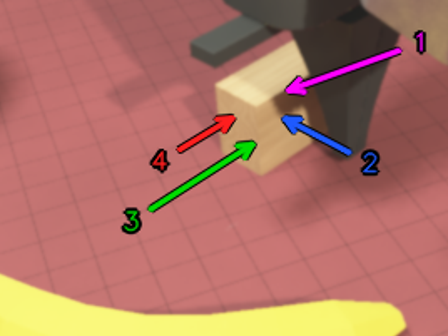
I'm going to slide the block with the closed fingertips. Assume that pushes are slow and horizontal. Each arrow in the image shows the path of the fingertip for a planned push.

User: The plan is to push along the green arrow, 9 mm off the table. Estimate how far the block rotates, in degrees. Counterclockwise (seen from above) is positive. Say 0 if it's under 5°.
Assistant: 0
